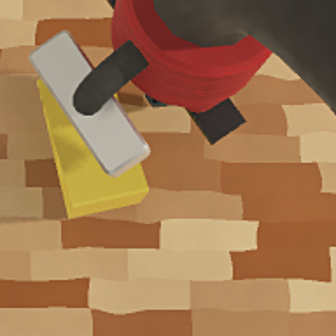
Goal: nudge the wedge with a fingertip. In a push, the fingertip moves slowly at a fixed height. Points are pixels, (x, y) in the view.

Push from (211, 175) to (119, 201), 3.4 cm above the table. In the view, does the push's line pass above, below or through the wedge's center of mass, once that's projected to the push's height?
Below it

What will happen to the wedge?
It slides, and turns clockwise by about 20° (seen from above).
